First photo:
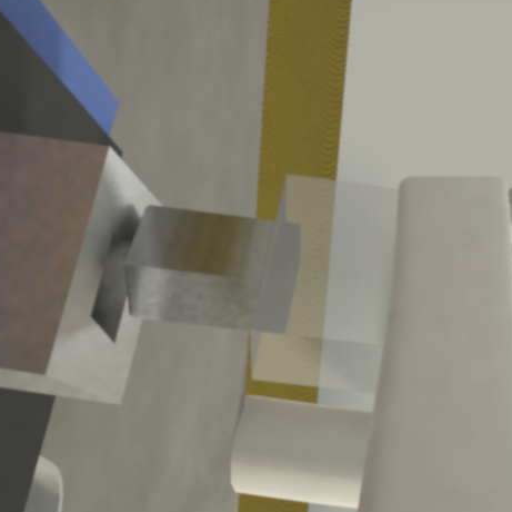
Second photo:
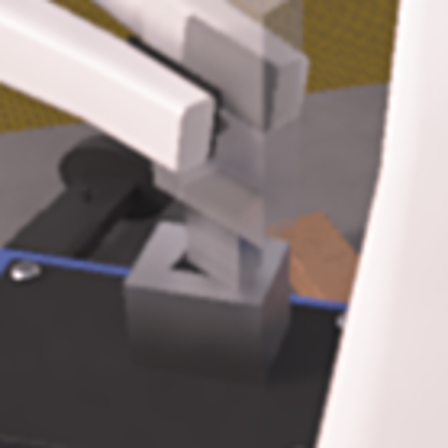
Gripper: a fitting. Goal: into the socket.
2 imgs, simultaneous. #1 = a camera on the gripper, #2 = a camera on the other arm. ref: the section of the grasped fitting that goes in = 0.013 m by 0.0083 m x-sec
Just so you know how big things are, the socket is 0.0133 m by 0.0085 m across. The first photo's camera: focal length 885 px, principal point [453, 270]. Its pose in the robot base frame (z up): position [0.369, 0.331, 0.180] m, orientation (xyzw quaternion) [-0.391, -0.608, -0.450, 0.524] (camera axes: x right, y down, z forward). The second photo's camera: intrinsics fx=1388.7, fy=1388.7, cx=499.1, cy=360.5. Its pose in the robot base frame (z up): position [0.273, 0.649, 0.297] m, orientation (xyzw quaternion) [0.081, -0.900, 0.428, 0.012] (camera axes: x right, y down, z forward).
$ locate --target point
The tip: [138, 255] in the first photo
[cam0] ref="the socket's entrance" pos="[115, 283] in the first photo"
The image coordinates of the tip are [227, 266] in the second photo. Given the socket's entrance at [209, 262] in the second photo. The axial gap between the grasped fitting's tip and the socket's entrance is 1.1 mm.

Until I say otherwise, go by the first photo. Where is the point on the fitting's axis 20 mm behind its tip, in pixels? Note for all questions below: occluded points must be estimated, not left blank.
[299, 275]
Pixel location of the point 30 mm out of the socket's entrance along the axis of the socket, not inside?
[357, 317]
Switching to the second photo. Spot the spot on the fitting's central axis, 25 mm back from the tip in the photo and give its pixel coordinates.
[225, 166]
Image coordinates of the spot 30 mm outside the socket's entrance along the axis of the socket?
[202, 128]
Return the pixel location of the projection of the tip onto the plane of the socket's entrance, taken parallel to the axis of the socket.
[227, 271]
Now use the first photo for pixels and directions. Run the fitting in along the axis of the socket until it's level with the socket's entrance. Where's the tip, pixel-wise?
[130, 254]
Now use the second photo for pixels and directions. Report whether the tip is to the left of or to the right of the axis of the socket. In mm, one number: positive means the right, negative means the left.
3.5
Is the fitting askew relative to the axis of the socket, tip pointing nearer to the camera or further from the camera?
Further
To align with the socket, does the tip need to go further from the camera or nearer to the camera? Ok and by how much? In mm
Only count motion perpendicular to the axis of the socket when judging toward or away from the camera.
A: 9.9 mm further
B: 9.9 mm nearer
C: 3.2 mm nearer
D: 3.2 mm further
D
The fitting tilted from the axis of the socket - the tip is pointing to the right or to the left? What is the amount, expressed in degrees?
1° left
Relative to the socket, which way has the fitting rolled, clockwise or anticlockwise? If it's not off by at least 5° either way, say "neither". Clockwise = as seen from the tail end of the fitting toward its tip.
Clockwise
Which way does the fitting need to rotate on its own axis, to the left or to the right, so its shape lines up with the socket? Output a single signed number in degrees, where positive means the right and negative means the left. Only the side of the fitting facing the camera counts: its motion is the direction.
26
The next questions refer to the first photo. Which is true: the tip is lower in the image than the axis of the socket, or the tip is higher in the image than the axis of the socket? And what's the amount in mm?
3.8 mm higher
